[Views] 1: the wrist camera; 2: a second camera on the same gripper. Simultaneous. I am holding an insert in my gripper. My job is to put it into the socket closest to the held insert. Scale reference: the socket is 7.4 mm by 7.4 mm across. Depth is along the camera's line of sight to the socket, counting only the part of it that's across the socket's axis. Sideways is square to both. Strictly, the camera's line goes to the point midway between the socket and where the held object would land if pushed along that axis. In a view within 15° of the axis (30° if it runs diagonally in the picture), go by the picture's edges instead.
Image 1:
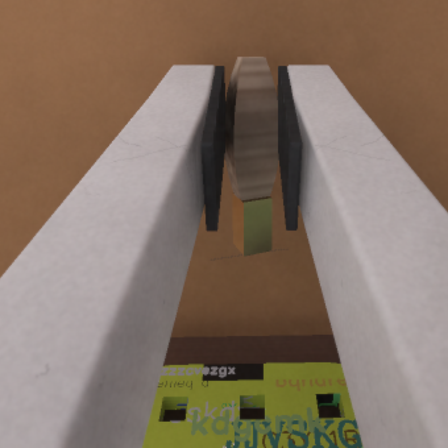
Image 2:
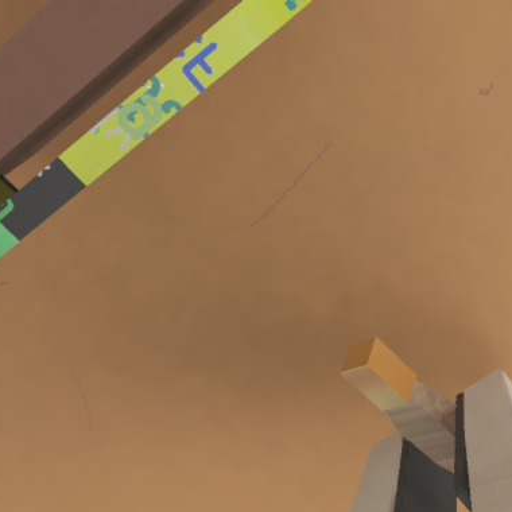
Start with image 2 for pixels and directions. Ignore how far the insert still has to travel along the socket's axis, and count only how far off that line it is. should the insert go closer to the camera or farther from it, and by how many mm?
closer to the camera, 2 mm

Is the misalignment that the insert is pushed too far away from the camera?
Yes

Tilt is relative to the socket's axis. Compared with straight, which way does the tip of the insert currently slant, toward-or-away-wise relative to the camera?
Toward the camera

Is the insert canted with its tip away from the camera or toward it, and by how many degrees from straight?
Tip toward the camera, 11°

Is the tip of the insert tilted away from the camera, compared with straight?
No

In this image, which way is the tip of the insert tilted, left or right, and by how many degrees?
Left, 4 degrees

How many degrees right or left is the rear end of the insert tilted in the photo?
4° right.

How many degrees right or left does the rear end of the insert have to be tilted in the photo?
4° left.

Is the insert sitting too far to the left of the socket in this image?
No
